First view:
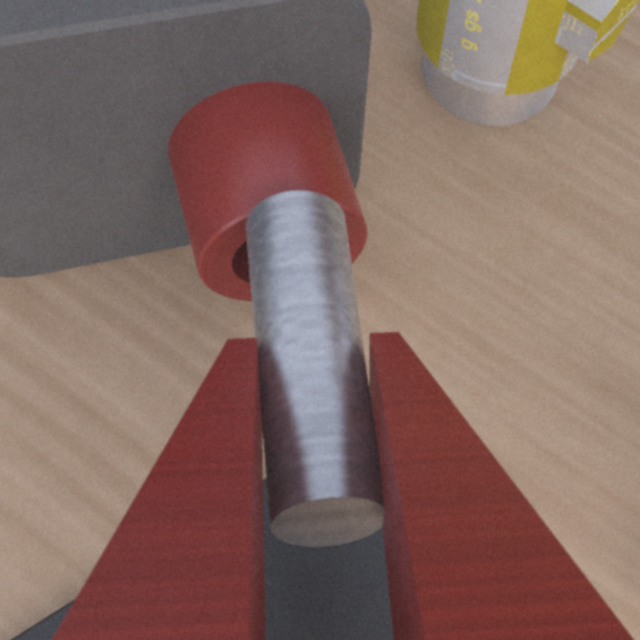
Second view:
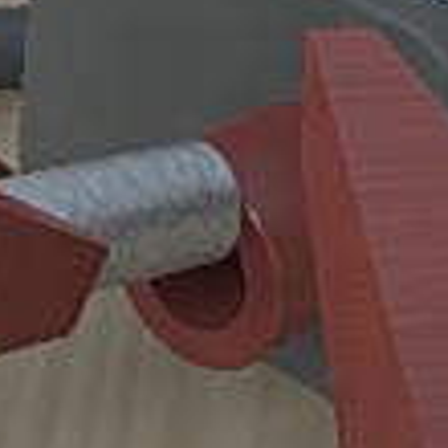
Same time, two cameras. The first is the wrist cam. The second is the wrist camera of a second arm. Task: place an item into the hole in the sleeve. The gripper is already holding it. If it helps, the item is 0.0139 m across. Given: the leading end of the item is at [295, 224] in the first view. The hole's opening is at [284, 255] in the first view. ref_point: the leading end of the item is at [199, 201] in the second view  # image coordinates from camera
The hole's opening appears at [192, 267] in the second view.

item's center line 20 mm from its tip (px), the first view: [309, 343]
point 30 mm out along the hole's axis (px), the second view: [5, 366]
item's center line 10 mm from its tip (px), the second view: [129, 217]
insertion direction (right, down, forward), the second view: [0.65, -0.33, 0.68]
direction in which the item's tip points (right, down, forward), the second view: [0.75, -0.17, 0.64]
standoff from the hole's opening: 0.0019 m
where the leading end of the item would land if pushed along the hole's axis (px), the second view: [210, 195]
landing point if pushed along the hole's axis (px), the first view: [292, 213]

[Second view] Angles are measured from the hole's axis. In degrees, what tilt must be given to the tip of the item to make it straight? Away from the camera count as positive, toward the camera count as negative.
+2°

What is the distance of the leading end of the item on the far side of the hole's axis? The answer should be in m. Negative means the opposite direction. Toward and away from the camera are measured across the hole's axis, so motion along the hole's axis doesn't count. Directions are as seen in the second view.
-0.0082

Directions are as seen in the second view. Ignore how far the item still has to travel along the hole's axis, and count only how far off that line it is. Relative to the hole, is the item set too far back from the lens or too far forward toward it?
Too far forward toward the lens, 8.2 mm.

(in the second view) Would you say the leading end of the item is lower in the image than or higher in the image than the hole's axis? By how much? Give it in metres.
0.0063 m higher

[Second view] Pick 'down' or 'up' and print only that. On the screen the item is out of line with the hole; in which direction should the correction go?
down

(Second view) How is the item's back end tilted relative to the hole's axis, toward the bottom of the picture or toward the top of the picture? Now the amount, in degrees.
11° up

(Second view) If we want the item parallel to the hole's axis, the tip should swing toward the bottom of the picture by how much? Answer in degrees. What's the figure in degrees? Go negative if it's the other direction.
-11

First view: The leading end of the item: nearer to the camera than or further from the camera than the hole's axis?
nearer
